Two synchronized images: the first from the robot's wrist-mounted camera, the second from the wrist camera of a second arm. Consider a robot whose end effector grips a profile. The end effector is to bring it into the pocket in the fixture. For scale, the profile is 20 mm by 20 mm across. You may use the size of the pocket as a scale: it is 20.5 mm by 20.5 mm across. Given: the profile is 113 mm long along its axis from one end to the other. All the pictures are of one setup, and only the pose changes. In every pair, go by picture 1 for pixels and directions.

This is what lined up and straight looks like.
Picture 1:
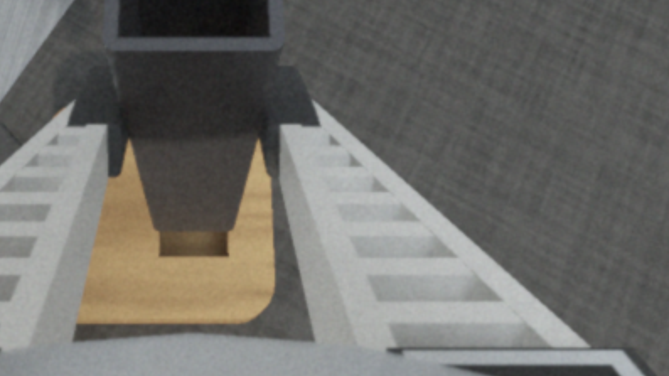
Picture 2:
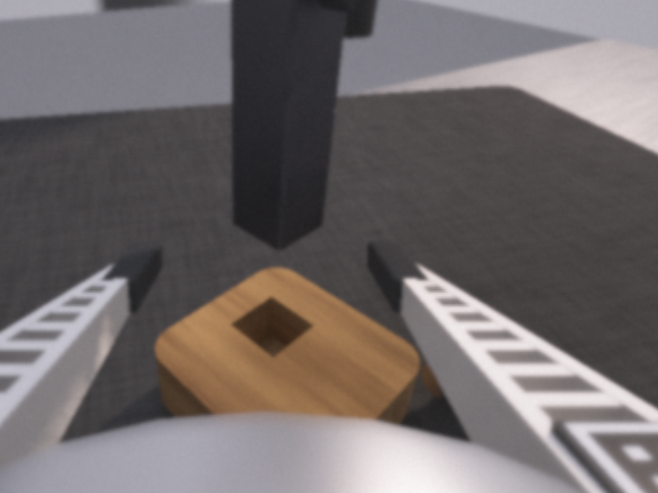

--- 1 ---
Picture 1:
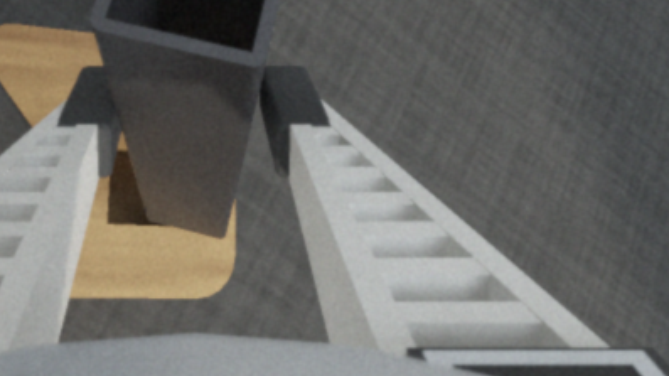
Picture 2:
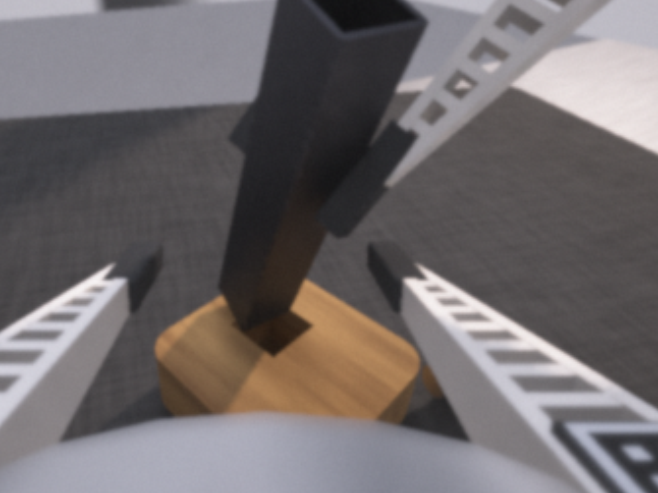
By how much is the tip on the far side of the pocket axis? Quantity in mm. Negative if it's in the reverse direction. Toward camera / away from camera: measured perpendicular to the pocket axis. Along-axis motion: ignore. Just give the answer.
9.8

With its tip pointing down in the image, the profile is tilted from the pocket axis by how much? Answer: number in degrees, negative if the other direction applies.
12.9

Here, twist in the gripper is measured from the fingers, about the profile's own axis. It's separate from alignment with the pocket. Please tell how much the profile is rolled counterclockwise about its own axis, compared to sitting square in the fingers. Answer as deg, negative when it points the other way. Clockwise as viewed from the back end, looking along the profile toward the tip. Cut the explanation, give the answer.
-14.3

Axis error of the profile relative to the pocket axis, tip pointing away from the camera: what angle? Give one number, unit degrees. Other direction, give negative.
17.5

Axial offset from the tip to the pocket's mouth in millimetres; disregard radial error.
4.9 mm

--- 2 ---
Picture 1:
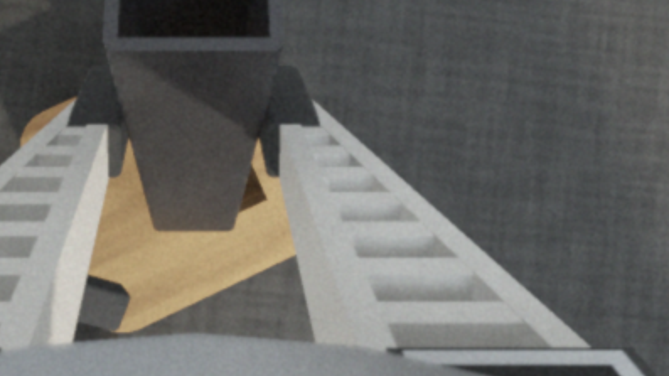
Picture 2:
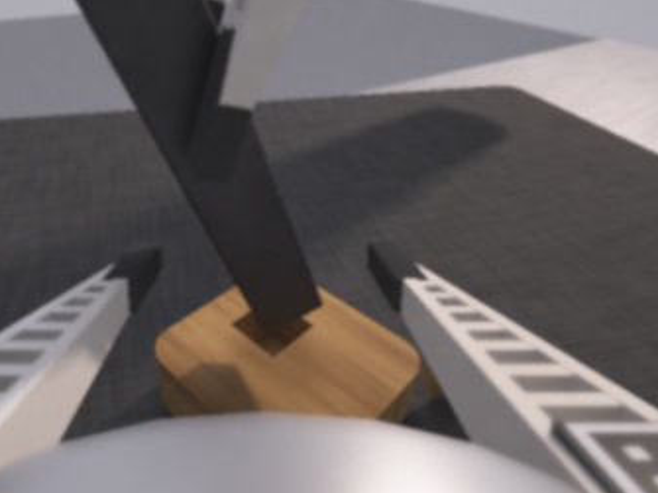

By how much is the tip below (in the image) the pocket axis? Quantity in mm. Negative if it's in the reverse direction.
-0.8

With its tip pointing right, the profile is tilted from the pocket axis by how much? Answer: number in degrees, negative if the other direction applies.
3.2

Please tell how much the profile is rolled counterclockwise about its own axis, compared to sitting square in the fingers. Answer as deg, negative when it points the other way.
0.0

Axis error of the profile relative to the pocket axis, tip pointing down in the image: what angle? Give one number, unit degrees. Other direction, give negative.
21.7

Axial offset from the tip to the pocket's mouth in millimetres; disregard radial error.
19.6 mm

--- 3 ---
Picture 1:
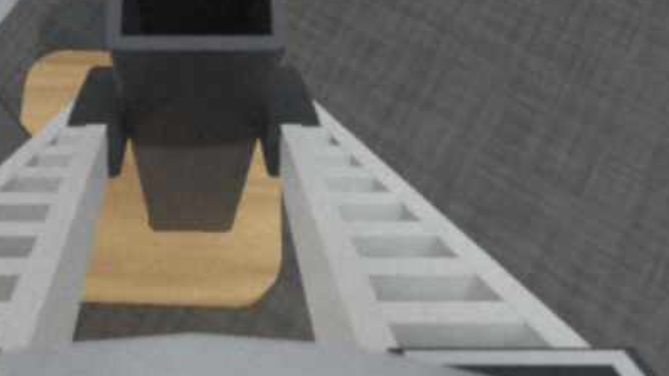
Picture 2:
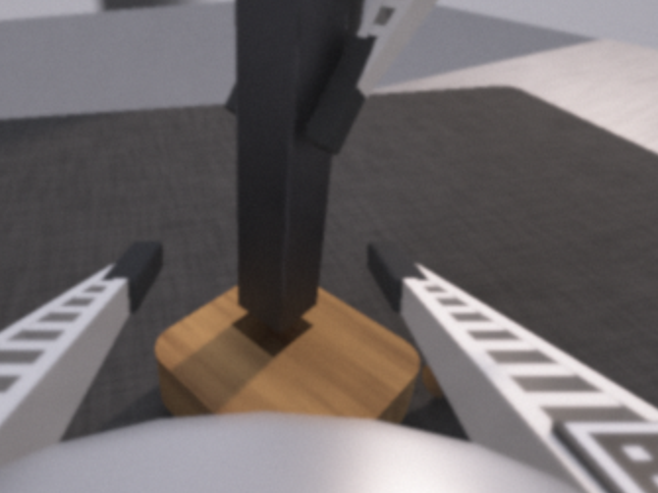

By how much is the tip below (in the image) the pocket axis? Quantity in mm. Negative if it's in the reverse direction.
2.8

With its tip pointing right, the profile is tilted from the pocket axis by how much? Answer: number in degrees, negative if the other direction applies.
-0.4

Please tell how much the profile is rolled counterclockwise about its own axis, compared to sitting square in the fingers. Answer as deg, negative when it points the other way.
0.0

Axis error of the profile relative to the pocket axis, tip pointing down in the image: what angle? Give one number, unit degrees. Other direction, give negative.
0.2

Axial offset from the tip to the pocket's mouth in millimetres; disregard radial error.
7.8 mm

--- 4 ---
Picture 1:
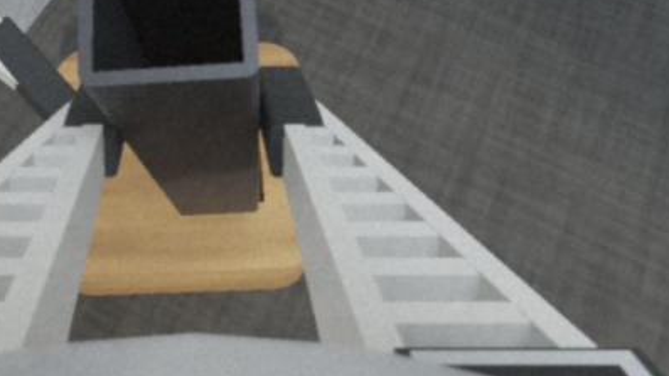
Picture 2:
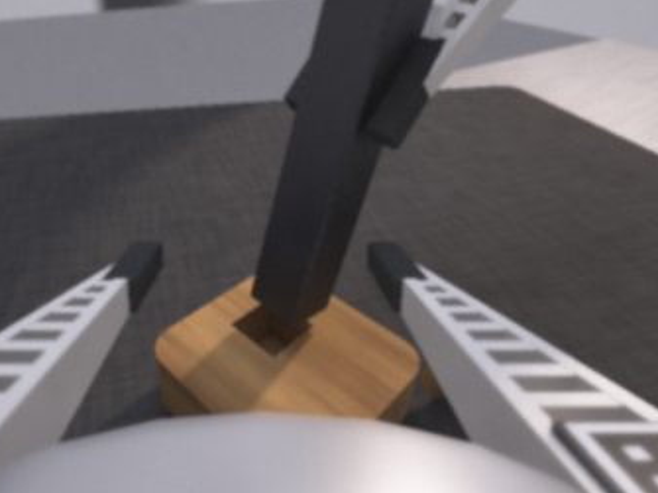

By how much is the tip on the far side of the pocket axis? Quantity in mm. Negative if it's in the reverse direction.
-5.6

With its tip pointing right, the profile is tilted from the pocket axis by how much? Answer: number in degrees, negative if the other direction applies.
3.3

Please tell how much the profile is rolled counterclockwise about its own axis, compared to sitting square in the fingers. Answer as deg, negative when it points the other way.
2.3

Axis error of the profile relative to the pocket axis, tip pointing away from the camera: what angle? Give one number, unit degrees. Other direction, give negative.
10.7

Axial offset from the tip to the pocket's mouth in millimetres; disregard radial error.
9.2 mm
